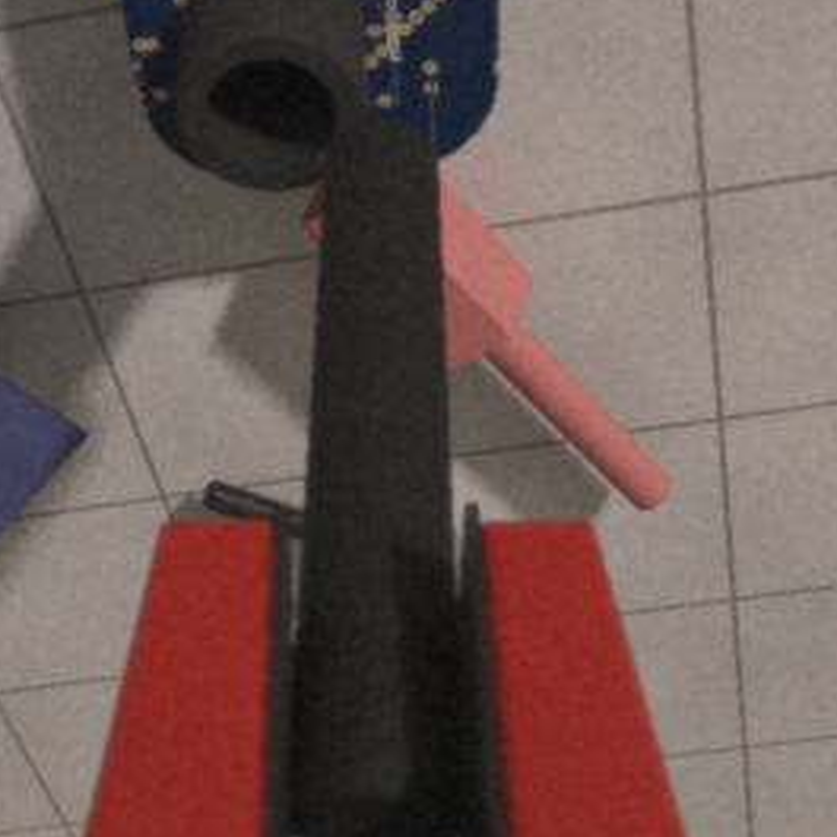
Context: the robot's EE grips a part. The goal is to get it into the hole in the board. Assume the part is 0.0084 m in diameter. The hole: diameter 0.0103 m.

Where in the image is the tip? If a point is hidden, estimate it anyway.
(382, 158)

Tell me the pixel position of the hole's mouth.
(270, 116)

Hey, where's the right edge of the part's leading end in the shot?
(424, 159)

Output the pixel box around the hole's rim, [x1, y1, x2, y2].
[203, 59, 338, 171]

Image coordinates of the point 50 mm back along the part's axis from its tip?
(376, 714)

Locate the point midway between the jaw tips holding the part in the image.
(374, 613)

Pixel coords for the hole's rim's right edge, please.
(338, 117)

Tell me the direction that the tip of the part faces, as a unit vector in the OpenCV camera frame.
[0.03, -0.59, 0.80]

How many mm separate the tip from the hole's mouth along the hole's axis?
4 mm

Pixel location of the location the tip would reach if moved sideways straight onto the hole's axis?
(269, 149)

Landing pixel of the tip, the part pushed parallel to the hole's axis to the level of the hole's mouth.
(380, 125)

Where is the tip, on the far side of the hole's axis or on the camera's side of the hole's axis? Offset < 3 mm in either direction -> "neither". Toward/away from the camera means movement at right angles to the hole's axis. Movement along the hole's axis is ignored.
neither

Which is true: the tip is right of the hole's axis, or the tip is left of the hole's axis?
Right

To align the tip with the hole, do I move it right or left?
Left

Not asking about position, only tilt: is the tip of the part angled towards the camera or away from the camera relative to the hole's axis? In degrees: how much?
Away, 3°

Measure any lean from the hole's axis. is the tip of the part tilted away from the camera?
yes

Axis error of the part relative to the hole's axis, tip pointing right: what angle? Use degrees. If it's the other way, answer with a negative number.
2

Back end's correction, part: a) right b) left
a
